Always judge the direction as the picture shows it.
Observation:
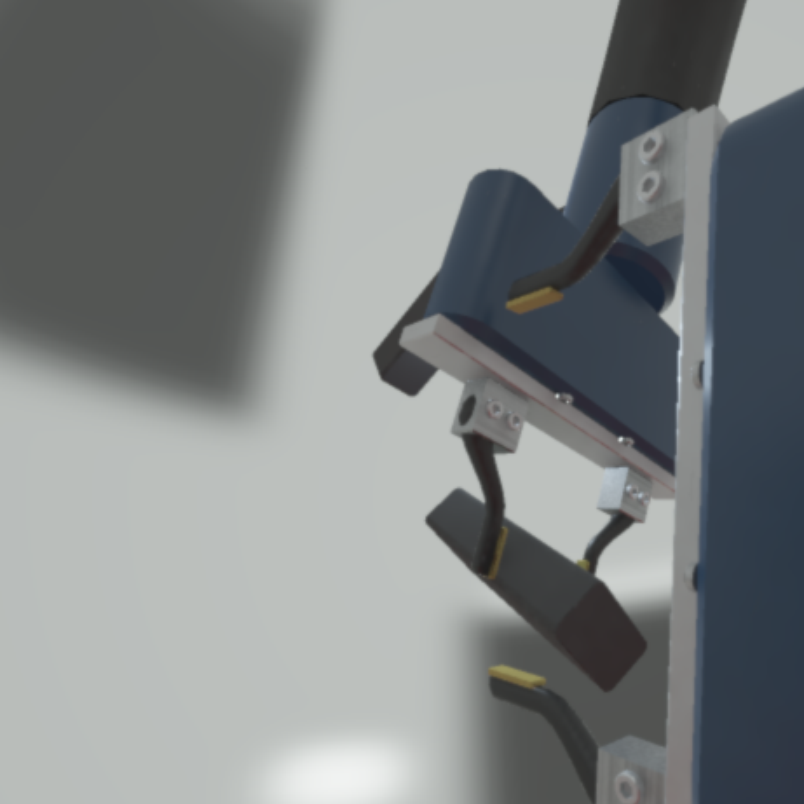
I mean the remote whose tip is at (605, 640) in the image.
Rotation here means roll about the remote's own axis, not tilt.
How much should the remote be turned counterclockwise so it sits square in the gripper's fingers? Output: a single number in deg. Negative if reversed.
23
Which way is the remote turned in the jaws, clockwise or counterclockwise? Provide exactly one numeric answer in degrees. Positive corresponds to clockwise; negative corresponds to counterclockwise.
23
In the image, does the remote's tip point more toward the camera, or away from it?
toward
